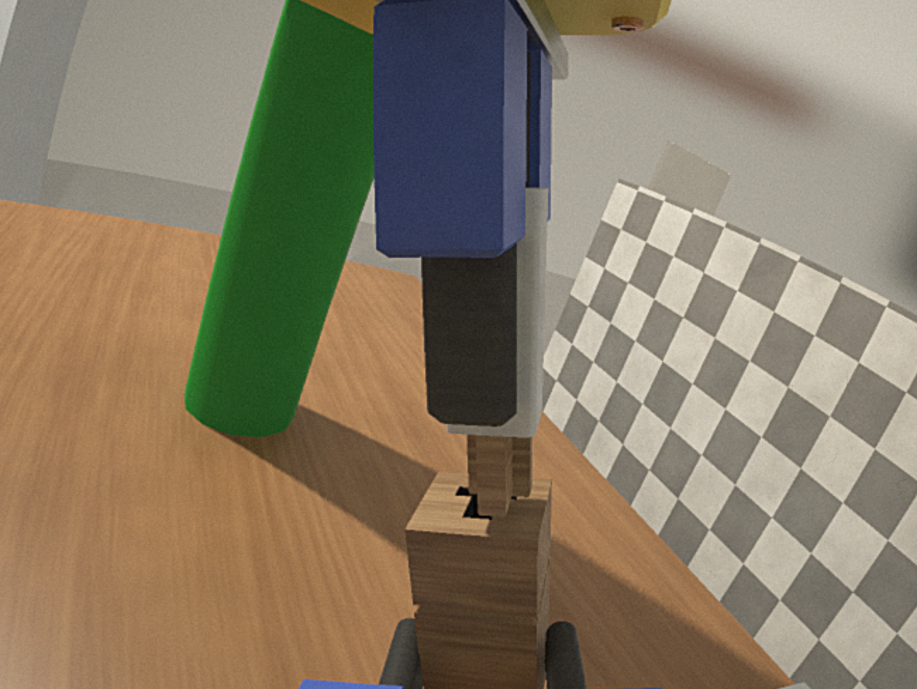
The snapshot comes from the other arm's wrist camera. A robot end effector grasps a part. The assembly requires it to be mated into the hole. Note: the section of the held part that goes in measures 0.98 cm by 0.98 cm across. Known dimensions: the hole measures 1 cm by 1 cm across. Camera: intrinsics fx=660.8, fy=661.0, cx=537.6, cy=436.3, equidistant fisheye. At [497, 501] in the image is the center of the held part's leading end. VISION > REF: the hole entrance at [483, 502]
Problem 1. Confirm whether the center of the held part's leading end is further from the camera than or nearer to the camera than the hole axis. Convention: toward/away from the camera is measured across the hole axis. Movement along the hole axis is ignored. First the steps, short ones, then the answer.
Leading end at [497, 501], hole at [483, 502]
Gap along the axis ≈ 2.5 mm
Pushed straight in, it lands at [497, 515]
Its miss has a component of 12.8 px nearer to the camera
Scale that way ≈ 3.05 px/mm
Offset = 12.8 / 3.05 = 4.2 mm
So: Nearer
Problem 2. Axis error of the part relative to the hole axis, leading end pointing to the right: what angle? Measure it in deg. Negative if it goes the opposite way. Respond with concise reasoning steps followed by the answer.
Leading end at [497, 501]
10 mm back along its center line: [496, 441]
If it were straight, that would be at [496, 441]
The difference has a component of 0.0 px to the left
At about 6.76 px/mm, that's 0.0 / 6.76 = 0.0 mm
Its tail end leans asin(0.0 / 10) = 0° that way
So: 0
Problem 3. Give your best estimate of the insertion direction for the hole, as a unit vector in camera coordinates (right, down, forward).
[-0.01, 0.92, 0.39]
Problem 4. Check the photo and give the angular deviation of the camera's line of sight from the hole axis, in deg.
62
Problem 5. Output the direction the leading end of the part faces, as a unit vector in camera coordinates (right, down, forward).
[-0.01, 0.92, 0.39]
